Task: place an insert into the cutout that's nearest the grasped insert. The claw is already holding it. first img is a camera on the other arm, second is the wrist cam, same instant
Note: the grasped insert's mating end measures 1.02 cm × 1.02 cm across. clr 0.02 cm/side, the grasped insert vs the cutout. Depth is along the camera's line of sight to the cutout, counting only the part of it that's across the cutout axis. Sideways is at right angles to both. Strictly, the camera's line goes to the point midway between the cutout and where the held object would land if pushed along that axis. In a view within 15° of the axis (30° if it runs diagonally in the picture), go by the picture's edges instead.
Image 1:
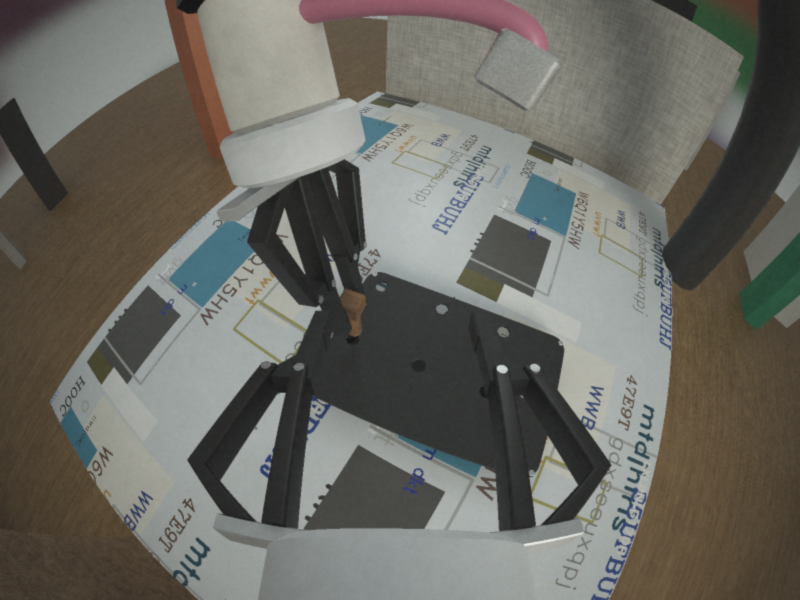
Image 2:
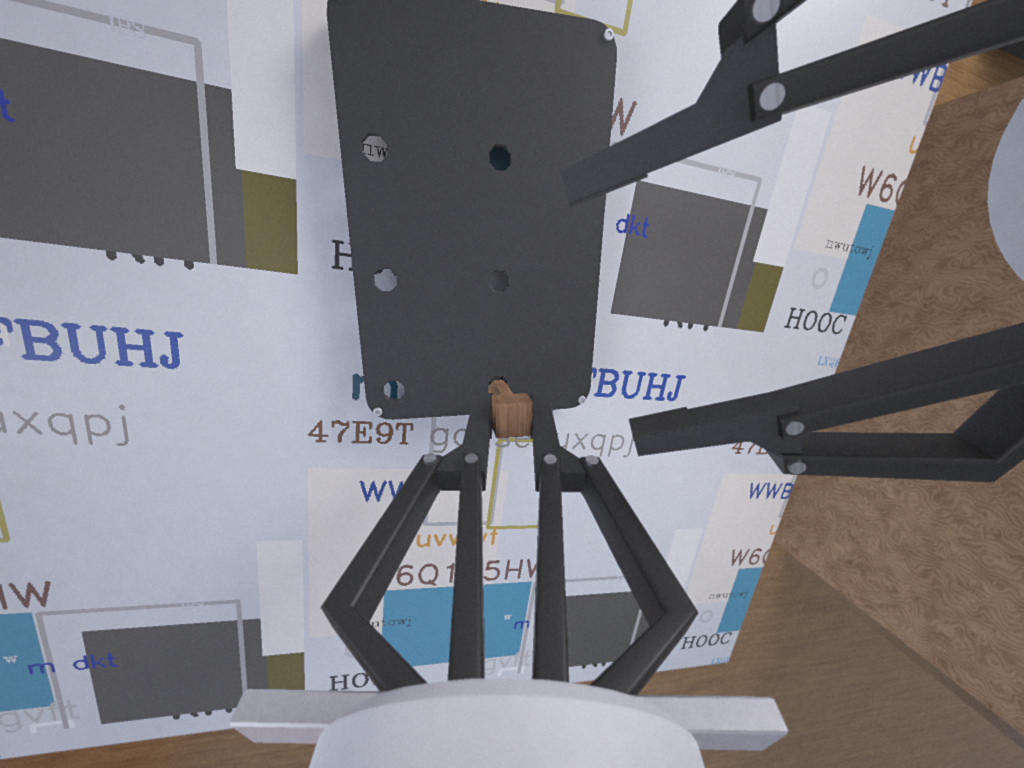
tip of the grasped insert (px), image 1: (354, 330)
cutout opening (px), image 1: (352, 338)
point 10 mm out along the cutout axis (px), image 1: (351, 333)
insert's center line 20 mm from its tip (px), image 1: (352, 317)
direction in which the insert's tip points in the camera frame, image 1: [-0.04, 0.55, 0.83]
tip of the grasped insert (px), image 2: (498, 389)
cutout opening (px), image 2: (499, 385)
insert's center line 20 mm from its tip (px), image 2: (504, 402)
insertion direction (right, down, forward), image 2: [-0.21, -0.28, 0.94]
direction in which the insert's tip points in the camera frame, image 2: [-0.19, -0.28, 0.94]
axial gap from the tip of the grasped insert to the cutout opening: 11.3 mm
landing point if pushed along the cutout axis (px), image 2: (494, 383)
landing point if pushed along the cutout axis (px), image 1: (355, 336)
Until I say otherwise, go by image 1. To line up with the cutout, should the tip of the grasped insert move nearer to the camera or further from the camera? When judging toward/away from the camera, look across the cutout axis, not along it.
nearer
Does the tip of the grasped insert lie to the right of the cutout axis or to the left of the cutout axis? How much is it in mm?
2.7 mm right
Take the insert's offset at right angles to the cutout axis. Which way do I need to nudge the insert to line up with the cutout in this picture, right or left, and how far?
Left, 2.7 mm
